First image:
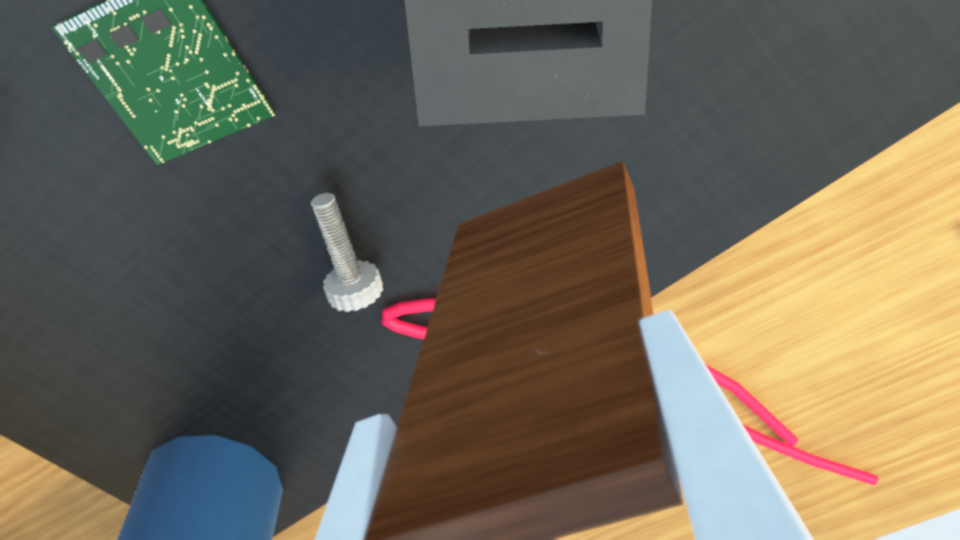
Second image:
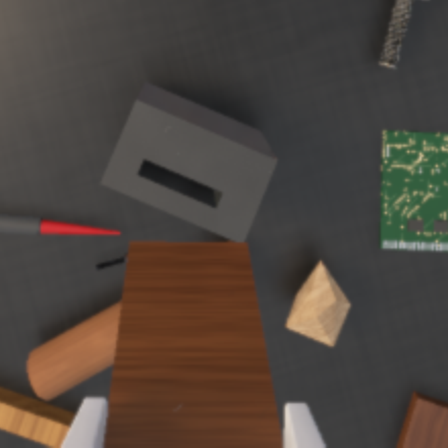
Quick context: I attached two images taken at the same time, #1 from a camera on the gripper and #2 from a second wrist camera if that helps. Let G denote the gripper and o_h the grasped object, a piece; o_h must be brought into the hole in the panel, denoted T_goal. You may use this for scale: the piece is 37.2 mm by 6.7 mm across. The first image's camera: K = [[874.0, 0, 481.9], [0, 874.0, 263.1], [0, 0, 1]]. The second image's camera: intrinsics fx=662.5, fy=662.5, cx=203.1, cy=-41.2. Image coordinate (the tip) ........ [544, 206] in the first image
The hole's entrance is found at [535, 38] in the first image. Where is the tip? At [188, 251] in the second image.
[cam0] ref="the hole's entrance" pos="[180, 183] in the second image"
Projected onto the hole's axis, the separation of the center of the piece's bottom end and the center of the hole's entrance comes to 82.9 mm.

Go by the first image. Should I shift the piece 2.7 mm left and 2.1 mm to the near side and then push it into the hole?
Not yet. That move goes the wrong way. Swing the piece's rear end 4 degrees right and 11 degrees to the far side, pivoting on its tip. Twist it 22 degrees clockwise, as seen from its rear end. Shift the piece 2.7 mm right and 2.1 mm to the near side. Then slide it straight in.
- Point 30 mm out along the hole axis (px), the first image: [541, 84]
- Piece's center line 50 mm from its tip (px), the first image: [533, 327]
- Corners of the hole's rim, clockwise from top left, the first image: [467, 28], [603, 21], [602, 47], [469, 54]
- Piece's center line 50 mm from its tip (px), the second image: [191, 371]
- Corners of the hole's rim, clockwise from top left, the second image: [143, 158], [223, 192], [216, 209], [136, 174]
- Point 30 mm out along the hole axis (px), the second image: [179, 204]
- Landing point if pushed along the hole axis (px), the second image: [187, 180]
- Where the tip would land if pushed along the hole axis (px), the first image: [526, 46]
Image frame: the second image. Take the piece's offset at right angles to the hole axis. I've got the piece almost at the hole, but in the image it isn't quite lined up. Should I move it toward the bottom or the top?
bottom
